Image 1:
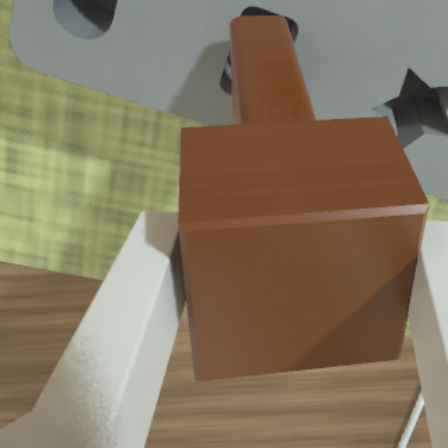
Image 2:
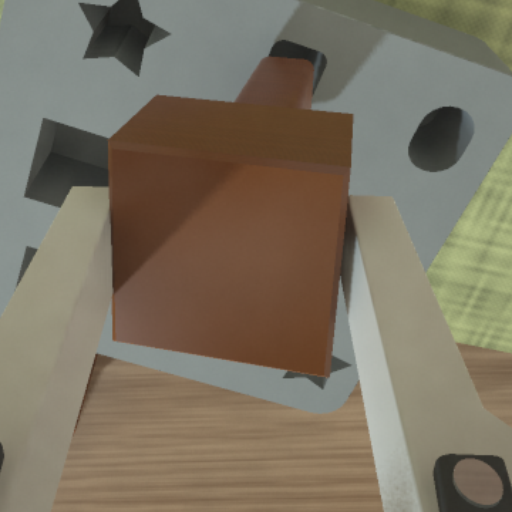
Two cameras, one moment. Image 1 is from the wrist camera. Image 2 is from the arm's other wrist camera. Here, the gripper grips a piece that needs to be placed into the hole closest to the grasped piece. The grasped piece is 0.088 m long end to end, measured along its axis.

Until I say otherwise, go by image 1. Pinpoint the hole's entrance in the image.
(258, 57)
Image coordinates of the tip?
(258, 58)
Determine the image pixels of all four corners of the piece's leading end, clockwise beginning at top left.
(232, 18), (283, 16), (282, 95), (235, 98)
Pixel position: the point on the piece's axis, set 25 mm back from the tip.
(267, 104)
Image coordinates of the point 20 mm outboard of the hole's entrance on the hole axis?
(252, 82)
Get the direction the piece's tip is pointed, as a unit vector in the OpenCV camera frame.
[-0.14, -0.54, 0.83]
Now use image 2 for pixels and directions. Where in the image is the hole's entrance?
(285, 87)
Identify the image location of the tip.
(284, 102)
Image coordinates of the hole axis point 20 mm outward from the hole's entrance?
(288, 118)
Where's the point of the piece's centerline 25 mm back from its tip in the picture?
(272, 131)
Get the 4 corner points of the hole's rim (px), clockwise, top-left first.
(276, 36), (331, 55), (295, 135), (243, 118)
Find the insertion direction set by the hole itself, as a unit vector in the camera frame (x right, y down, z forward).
[0.03, -0.42, 0.91]
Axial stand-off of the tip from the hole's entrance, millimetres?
6.3 mm
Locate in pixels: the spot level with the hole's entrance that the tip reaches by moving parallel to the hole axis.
(283, 93)
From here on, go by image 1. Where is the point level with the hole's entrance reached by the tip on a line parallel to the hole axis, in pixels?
(260, 51)
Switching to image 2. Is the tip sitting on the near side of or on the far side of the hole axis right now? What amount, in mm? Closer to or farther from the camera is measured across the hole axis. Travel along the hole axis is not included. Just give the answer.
far side, 1.7 mm
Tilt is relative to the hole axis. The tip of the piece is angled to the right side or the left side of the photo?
It is angled to the right side.
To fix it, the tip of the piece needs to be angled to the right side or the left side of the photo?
It needs to be angled to the left side.
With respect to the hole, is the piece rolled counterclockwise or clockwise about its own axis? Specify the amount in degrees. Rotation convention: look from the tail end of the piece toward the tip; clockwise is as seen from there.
counterclockwise, 18.0°
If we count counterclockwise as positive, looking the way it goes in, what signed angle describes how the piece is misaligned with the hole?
18.0°
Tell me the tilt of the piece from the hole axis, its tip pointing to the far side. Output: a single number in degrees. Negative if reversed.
9.0
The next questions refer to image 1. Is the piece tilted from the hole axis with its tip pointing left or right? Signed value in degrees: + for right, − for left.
-10.8
